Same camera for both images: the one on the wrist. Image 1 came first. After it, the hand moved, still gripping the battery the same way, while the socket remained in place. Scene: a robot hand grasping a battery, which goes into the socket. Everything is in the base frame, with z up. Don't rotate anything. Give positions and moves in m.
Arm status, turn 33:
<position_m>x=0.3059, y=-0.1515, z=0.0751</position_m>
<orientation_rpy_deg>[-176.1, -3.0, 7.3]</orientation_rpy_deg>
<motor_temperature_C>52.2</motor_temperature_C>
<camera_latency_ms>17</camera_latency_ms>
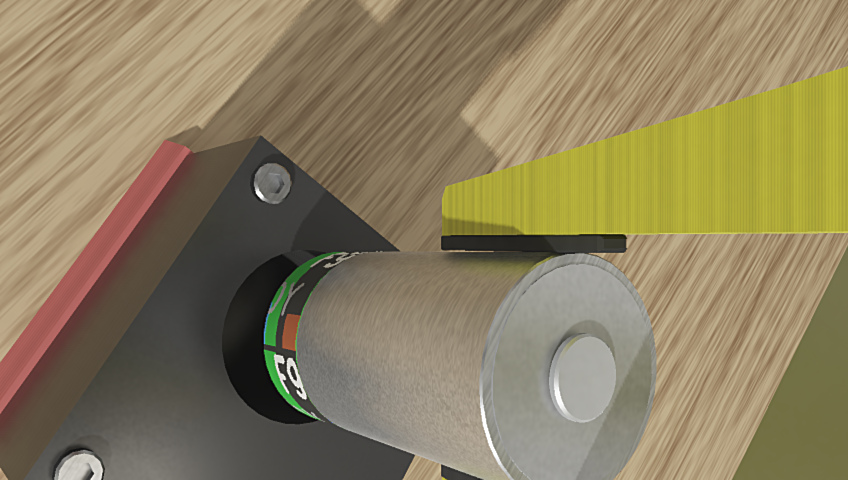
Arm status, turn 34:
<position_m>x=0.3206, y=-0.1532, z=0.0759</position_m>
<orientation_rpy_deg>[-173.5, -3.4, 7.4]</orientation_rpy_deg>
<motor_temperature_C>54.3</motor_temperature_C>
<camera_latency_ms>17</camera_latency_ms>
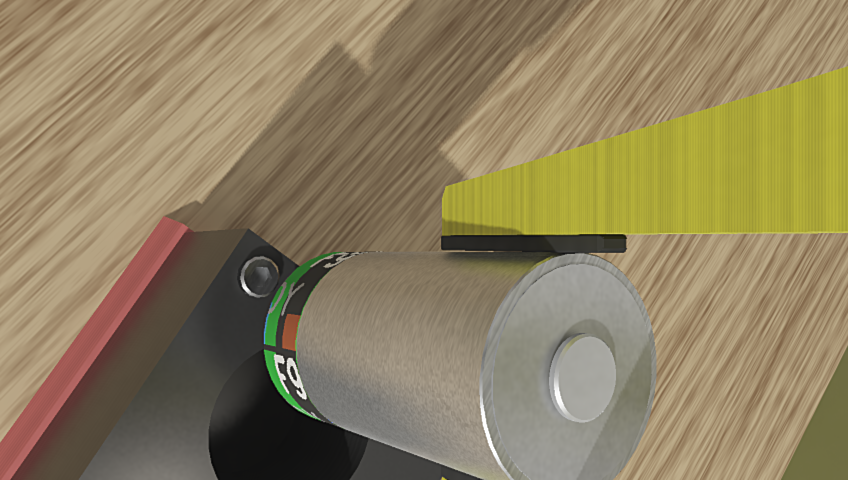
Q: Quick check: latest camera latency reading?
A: 17 ms

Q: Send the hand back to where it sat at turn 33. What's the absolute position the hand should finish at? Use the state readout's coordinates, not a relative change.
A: x=0.3059, y=-0.1515, z=0.0751
